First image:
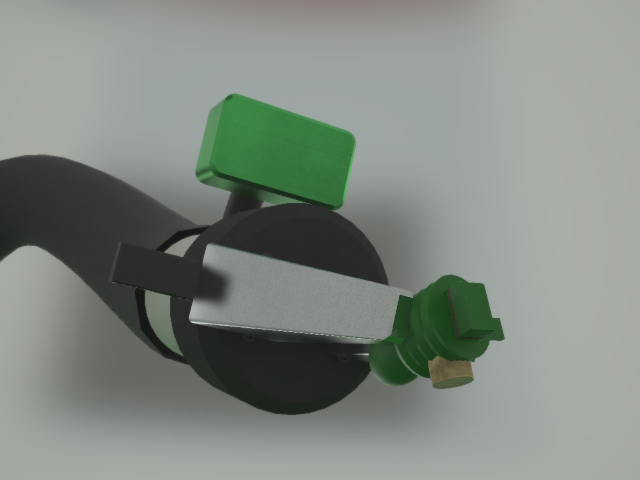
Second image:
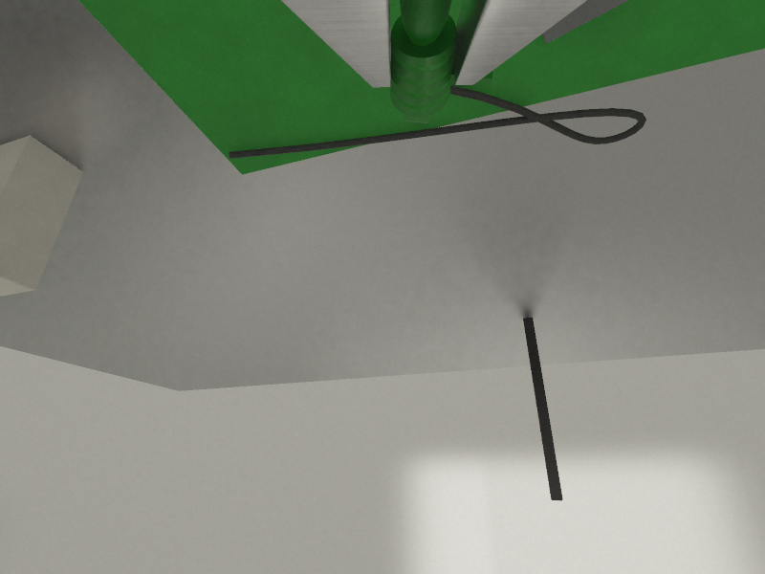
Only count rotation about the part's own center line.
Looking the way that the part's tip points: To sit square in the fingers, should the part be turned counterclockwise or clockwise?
counterclockwise
